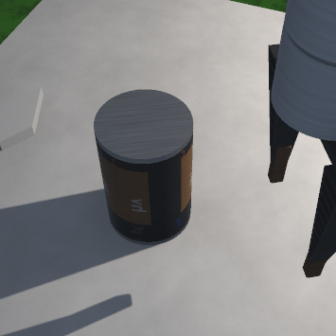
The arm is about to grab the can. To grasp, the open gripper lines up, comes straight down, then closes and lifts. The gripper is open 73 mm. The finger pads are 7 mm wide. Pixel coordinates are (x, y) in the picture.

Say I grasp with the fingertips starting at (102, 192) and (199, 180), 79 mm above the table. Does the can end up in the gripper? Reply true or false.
false
